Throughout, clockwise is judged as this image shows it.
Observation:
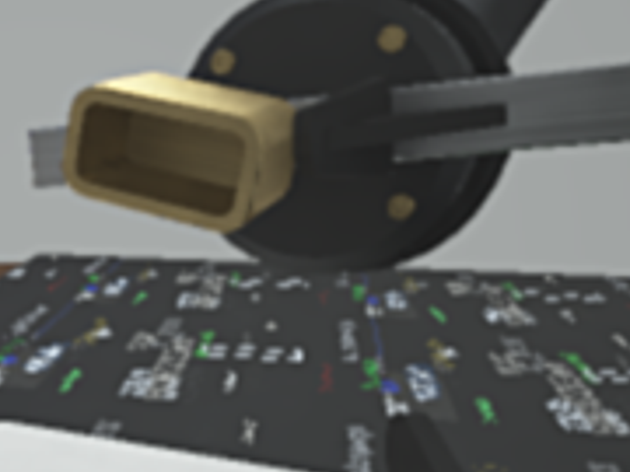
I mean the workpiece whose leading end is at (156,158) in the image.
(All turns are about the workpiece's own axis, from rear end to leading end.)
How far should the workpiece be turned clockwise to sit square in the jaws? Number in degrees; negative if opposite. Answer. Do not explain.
-18

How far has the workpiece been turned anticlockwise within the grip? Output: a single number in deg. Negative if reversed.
-18
